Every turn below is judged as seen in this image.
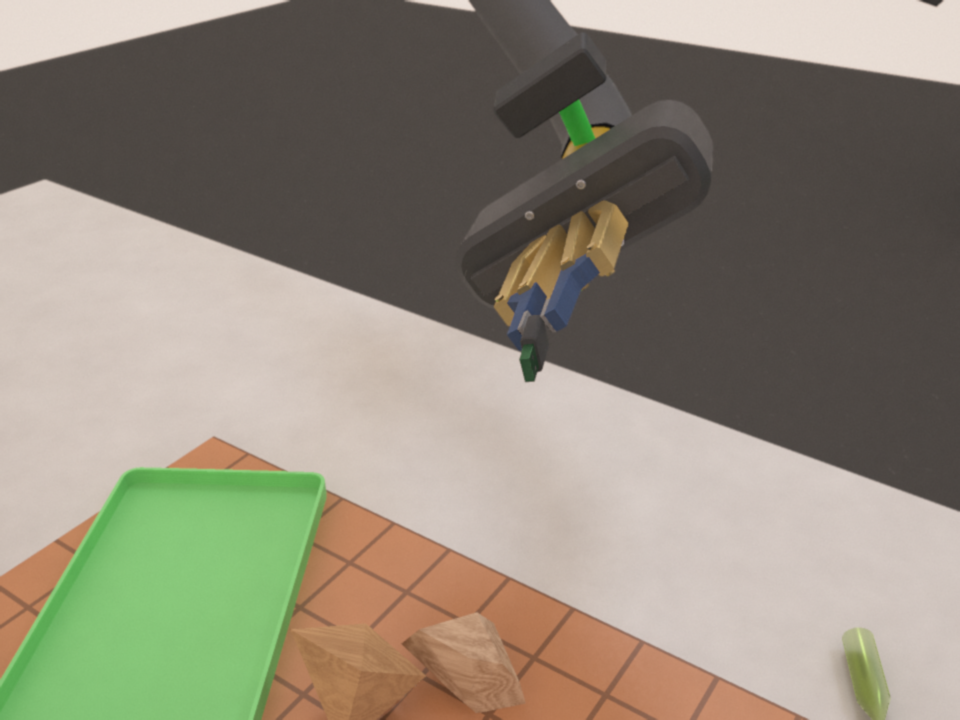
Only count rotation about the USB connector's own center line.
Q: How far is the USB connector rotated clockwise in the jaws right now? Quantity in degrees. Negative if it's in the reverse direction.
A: 23
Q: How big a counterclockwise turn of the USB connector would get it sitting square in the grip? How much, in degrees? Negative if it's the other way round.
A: 23
